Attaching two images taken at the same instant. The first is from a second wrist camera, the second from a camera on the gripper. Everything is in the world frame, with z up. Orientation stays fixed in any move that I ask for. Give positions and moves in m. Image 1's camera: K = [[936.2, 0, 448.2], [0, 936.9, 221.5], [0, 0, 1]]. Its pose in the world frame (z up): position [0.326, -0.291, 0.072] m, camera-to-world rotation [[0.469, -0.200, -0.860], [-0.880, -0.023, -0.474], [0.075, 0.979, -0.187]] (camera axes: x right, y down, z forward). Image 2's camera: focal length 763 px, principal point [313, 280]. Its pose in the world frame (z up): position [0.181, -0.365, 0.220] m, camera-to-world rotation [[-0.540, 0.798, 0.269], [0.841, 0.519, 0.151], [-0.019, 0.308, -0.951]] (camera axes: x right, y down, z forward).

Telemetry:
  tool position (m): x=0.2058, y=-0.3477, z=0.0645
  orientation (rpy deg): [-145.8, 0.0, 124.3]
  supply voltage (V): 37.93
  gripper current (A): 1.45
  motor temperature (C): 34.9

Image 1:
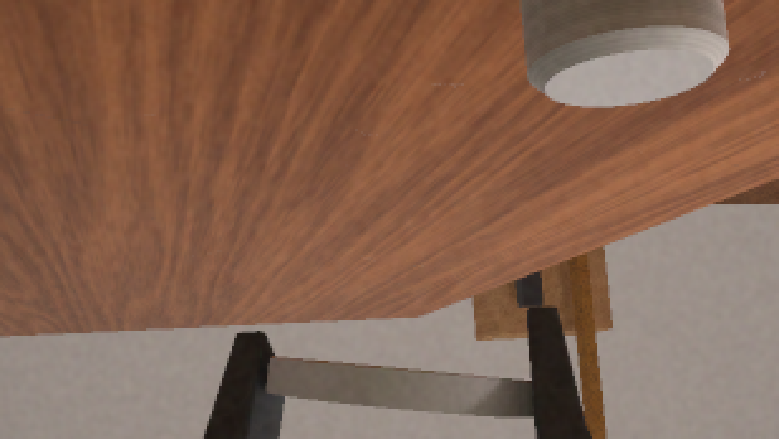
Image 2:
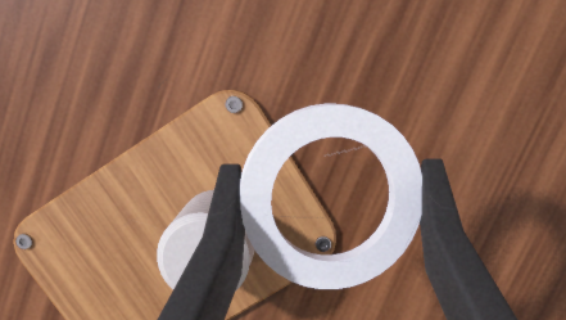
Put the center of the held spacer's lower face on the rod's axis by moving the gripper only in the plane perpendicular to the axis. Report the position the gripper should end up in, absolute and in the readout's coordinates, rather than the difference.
x=0.2422, y=-0.3621, z=0.0645
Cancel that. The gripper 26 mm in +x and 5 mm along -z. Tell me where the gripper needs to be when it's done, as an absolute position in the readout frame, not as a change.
x=0.2318, y=-0.3477, z=0.0595
